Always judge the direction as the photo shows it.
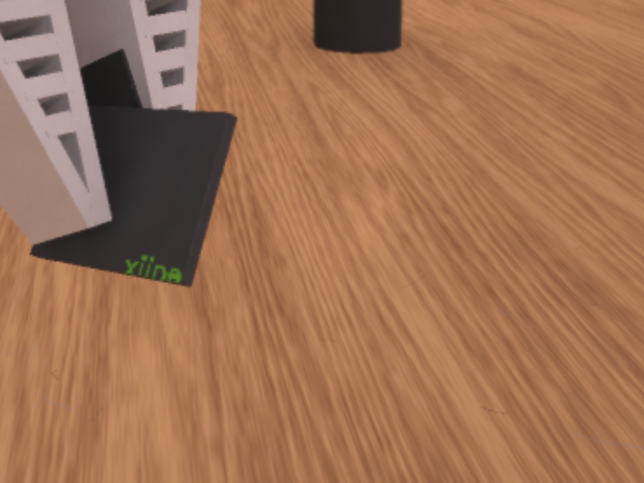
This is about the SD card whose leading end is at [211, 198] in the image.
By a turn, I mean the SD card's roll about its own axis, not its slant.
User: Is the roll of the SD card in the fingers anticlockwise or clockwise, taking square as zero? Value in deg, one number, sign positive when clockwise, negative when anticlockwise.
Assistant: 31
